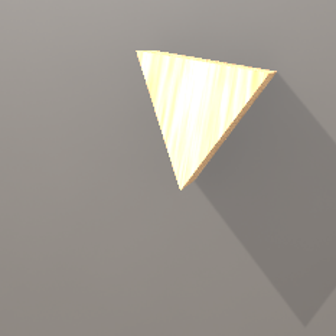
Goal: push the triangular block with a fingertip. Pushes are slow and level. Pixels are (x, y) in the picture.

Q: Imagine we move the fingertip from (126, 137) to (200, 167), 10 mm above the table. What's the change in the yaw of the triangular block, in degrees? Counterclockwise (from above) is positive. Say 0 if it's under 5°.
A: 34
